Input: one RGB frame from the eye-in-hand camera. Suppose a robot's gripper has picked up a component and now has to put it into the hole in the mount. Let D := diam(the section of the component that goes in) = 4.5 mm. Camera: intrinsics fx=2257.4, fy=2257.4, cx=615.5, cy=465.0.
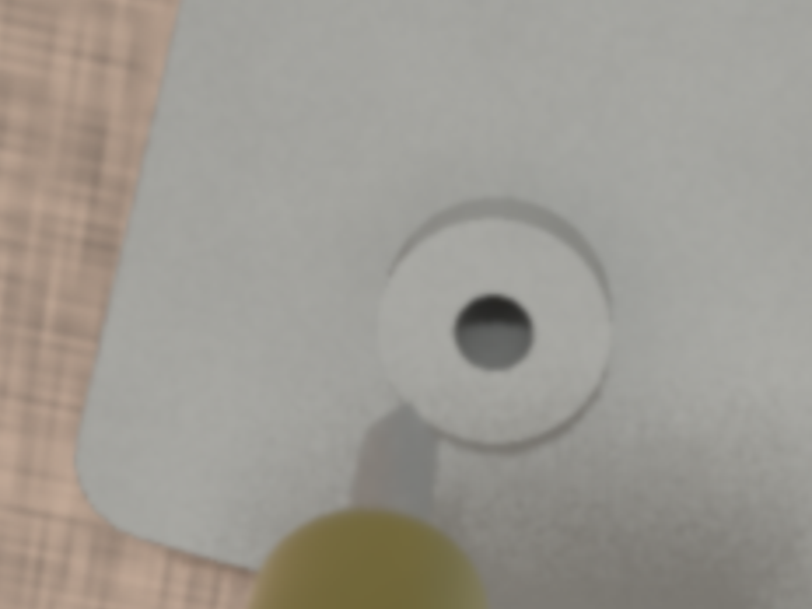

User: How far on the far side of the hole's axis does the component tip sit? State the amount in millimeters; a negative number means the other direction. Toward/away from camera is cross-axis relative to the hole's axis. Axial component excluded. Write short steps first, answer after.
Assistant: Tip at x=407, y=407, hole at x=493, y=332
Gap along the axis ≈ 32.4 mm
Pushed straight in, it lands at x=445, y=265
Its miss has a component of 55.3 px toward the camera
Scale that way ≈ 13.02 px/mm
Offset = 55.3 / 13.02 = 4.2 mm
Answer: -4.2
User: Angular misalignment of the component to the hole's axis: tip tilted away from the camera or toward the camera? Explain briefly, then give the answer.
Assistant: Tip at x=407, y=407
20 mm back along its center line: x=382, y=548
If it were straight, that would be at x=374, y=532
The difference has a component of 14.4 px away from the camera
At about 17.85 px/mm, that's 14.4 / 17.85 = 0.8 mm
Its rear end leans asin(0.8 / 20) = 2° that way, so its tip points toward the camera
Answer: Toward
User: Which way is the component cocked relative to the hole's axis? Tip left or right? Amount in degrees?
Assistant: Left, 2°
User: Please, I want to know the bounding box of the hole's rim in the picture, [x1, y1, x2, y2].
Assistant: [453, 294, 534, 371]
